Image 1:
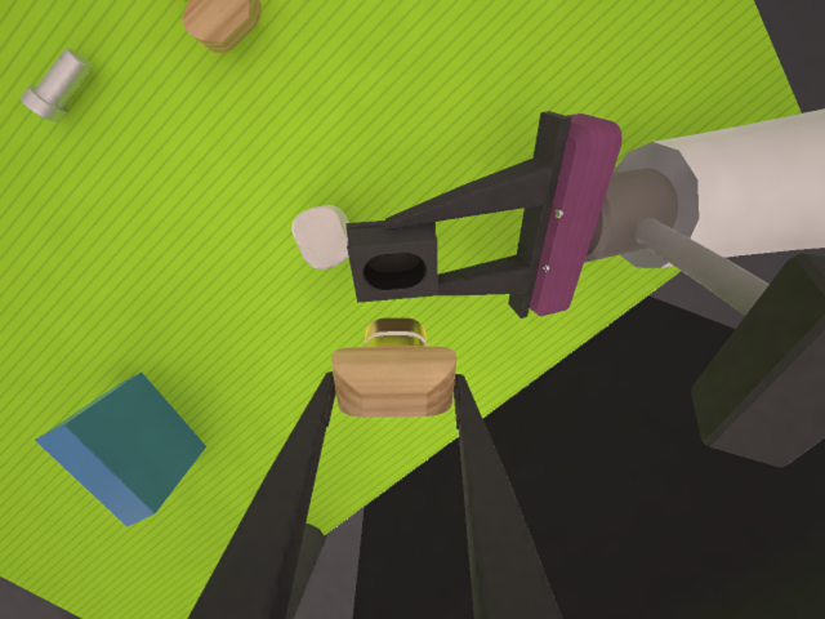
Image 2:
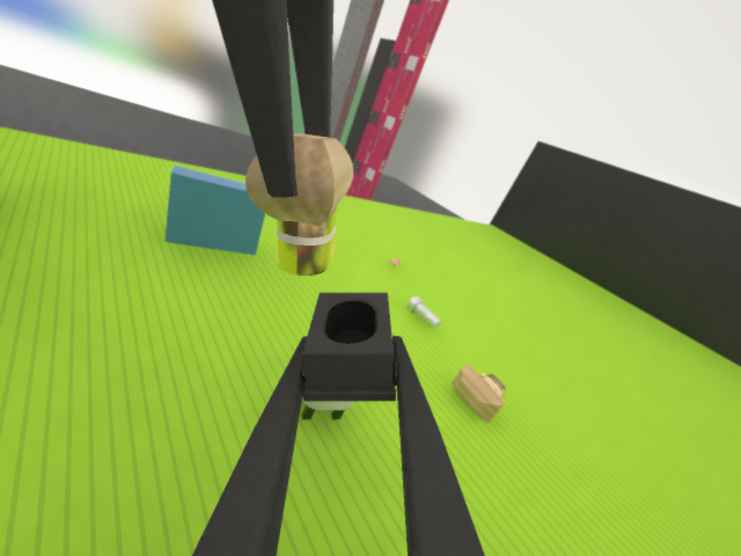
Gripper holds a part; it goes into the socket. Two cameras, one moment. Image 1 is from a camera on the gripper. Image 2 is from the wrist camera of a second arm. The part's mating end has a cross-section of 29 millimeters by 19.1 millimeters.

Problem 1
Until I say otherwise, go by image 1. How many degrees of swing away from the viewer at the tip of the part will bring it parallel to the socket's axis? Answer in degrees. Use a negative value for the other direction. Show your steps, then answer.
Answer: Tip at (395, 333)
30 mm back along its center line: (394, 377)
If it were straight, that would be at (399, 383)
The difference has a component of 5.9 px toward the viewer
At about 1.57 px/mm, that's 5.9 / 1.57 = 3.8 mm
Its tail end leans asin(3.8 / 30) = 7° that way, so its tip points away from the viewer
So: -7
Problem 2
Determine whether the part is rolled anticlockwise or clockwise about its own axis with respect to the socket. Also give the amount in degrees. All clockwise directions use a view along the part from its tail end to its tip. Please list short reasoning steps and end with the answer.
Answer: Across its tip, its midline runs from (367, 333) to (424, 333)
Matched to the socket, that would run from (367, 335) to (424, 331)
So it's rolled about 4° clockwise
So: clockwise, 4°
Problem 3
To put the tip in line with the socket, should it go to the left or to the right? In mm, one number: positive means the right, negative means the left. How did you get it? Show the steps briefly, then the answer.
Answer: Tip at (395, 333), socket at (395, 273)
Gap along the axis ≈ 26.3 mm
Pushed straight in, it lands at (393, 300)
Its miss has a component of 3.6 px to the left
Scale that way ≈ 1.91 px/mm
Offset = 3.6 / 1.91 = 1.9 mm
So: 1.9
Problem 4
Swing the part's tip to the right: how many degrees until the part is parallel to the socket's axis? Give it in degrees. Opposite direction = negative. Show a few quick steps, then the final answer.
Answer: Tip at (395, 333)
30 mm back along its center line: (394, 377)
If it were straight, that would be at (399, 383)
The difference has a component of 3.8 px to the left
At about 2.44 px/mm, that's 3.8 / 2.44 = 1.6 mm
Its tail end leans asin(1.6 / 30) = 3° that way, so its tip points to the right
So: -3
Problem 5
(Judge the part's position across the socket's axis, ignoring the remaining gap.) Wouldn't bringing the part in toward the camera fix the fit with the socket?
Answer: Yes
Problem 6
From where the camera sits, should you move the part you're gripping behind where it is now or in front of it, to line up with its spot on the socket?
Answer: In front
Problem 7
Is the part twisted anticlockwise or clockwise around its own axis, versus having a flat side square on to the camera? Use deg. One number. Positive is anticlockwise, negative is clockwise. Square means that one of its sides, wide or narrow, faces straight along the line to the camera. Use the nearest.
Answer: 2
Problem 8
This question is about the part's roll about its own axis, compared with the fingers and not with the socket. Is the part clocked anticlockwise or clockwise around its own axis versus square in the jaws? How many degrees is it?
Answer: 0°
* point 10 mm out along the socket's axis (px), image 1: (396, 284)
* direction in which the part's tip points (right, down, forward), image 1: [-0.03, -0.53, 0.85]
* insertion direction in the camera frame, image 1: [-0.08, -0.63, 0.77]
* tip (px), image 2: (306, 260)
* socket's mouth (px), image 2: (351, 318)
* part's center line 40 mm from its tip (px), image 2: (311, 152)
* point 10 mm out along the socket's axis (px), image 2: (350, 298)
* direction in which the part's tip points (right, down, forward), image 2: [-0.13, 0.90, 0.43]
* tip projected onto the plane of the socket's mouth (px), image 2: (312, 315)
